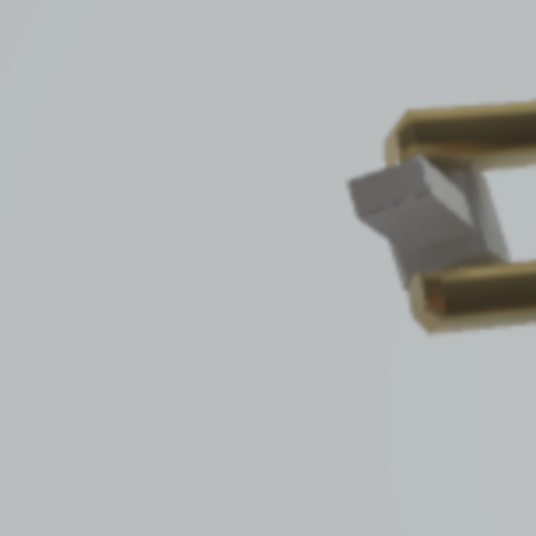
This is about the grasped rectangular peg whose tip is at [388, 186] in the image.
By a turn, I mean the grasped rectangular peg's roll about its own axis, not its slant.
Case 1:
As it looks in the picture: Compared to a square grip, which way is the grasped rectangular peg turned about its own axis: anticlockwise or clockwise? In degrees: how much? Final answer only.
Anticlockwise, 7 degrees
